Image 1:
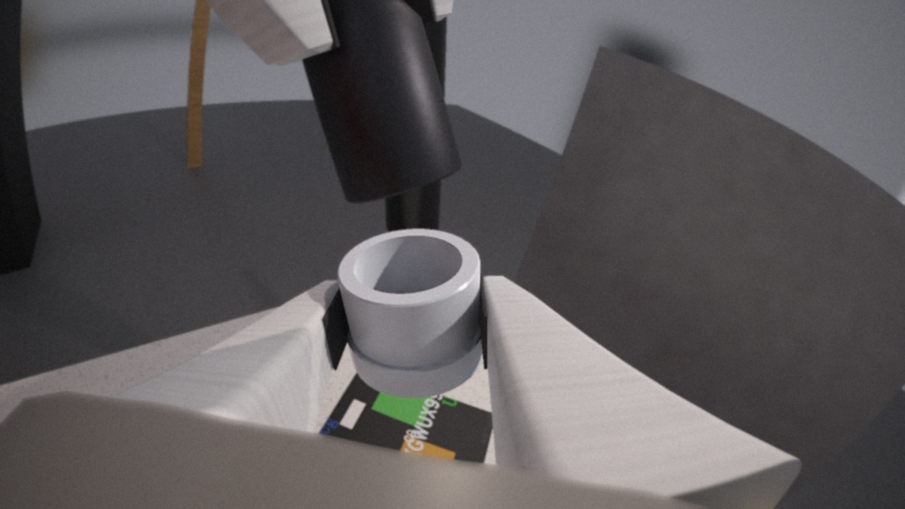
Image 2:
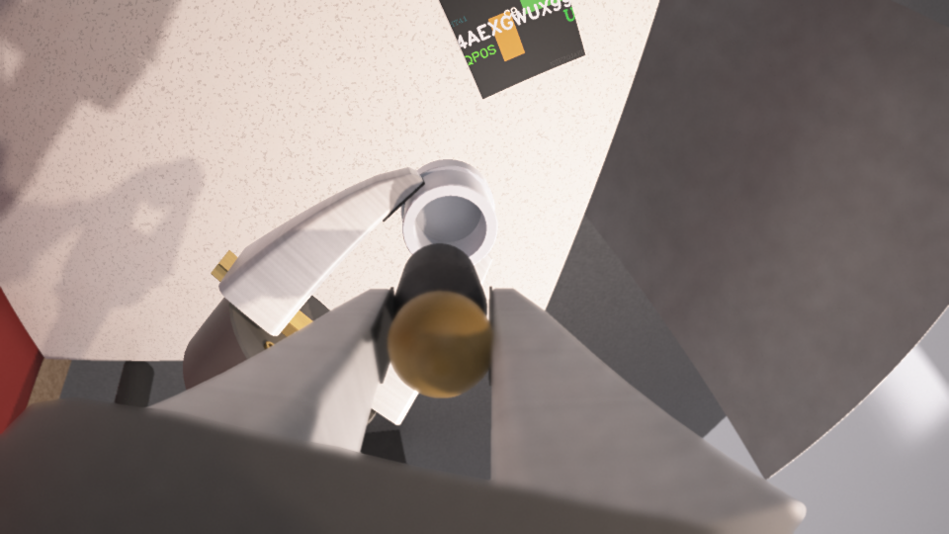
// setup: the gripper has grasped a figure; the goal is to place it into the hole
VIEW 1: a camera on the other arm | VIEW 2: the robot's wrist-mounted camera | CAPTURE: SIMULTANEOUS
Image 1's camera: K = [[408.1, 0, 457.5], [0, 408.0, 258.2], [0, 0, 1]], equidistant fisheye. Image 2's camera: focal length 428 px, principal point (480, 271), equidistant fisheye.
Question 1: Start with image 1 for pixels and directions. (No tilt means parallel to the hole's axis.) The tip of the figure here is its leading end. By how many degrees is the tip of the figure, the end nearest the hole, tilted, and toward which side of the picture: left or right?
12° to the right

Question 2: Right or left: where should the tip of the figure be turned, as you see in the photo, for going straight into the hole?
left

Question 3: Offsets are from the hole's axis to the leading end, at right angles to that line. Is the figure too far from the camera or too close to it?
Too close to the camera, by 7.9 mm.

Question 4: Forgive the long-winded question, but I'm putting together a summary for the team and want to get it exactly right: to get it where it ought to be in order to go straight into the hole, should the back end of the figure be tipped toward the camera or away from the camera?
Toward

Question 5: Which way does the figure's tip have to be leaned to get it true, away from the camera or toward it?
Away

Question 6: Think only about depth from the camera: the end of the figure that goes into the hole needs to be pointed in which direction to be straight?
Away from the camera

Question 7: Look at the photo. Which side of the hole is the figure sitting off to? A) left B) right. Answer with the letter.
B

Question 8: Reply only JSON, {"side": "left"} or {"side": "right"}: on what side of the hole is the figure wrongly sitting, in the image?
{"side": "right"}

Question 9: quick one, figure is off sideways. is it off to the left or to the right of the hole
to the right
